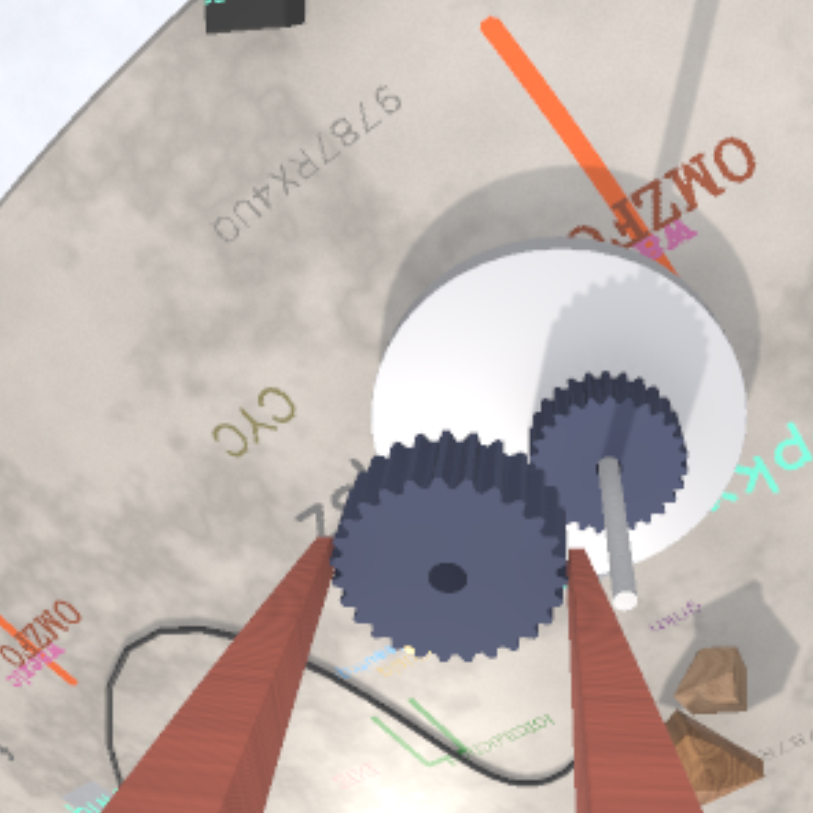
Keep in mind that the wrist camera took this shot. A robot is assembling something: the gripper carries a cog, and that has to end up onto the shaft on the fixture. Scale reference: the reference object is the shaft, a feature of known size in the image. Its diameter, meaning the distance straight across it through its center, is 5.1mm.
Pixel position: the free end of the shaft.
(625, 601)
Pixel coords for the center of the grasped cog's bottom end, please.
(454, 526)
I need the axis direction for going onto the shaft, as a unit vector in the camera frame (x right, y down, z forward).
[0.05, -0.62, 0.78]
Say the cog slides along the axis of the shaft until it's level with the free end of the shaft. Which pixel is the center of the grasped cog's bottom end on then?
(457, 506)
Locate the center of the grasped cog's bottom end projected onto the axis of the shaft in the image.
(627, 622)
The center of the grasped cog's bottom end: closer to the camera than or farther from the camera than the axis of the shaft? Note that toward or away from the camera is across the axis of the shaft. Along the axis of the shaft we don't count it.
closer
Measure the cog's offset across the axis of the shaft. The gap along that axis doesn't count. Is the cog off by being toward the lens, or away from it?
Toward the lens, 23.6 mm.
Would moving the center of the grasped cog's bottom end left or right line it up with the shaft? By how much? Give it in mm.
right, 32.3 mm
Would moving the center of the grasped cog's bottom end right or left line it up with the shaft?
right
